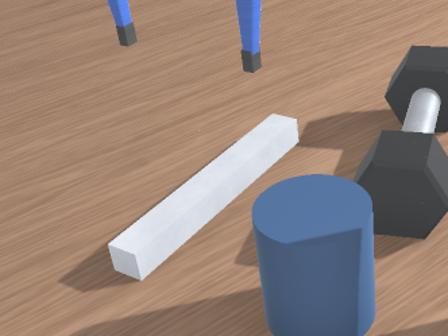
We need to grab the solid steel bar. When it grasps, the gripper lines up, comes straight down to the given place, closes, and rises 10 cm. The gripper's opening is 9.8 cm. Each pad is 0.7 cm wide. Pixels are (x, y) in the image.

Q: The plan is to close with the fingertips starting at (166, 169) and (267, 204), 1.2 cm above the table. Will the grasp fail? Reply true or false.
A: false
